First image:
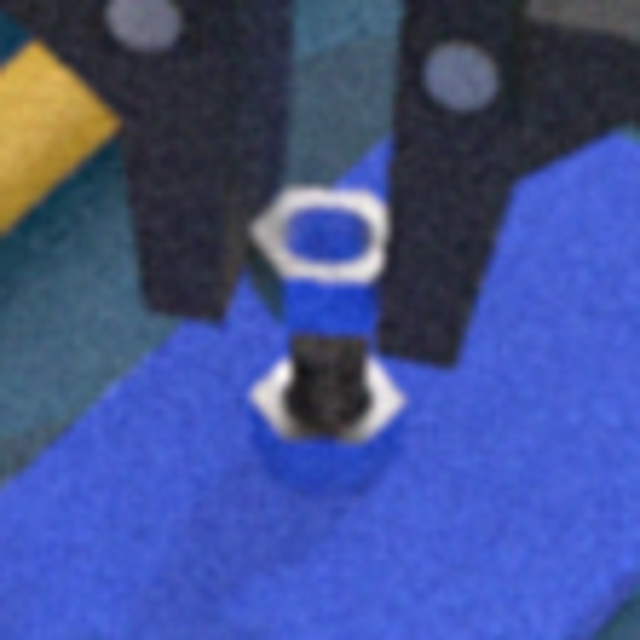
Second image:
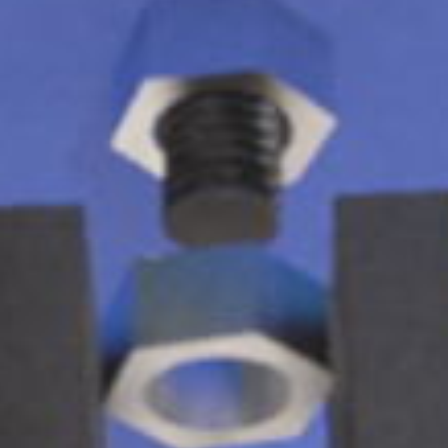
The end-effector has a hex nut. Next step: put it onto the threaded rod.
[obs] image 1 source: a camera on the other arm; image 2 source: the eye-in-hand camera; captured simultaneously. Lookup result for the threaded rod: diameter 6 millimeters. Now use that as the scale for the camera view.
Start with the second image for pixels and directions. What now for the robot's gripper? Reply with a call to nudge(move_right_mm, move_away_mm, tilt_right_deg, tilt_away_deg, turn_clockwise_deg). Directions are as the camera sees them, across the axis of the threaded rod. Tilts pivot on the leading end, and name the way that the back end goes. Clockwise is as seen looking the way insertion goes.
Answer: nudge(0.3, 0.0, -2, 0, 0)

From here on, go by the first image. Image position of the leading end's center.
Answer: (325, 292)

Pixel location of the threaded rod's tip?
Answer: (328, 338)

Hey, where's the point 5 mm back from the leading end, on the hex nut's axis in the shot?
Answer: (328, 236)

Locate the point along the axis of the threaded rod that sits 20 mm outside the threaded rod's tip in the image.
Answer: (332, 107)

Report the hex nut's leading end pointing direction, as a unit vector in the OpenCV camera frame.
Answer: [-0.07, 0.67, 0.74]

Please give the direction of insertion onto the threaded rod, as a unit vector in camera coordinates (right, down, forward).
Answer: [-0.03, 0.68, 0.74]

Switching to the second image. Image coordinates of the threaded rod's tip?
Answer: (222, 226)

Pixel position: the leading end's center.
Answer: (215, 299)

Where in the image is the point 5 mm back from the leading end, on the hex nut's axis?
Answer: (218, 392)

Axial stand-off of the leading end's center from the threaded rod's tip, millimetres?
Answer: 4.1 mm

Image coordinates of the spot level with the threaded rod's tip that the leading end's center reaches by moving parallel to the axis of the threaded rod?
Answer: (215, 226)

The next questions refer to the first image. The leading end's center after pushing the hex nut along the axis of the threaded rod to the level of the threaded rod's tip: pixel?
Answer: (324, 338)
